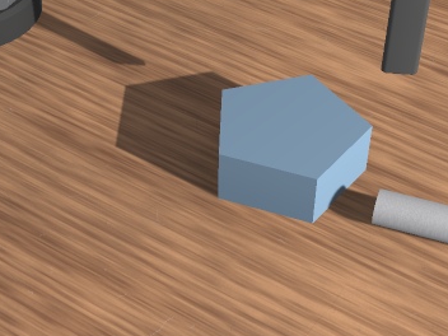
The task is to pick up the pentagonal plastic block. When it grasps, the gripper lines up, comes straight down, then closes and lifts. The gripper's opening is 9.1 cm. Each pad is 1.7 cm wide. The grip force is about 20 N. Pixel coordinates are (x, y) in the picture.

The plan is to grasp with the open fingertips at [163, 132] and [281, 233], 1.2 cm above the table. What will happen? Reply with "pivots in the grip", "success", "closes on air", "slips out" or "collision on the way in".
slips out
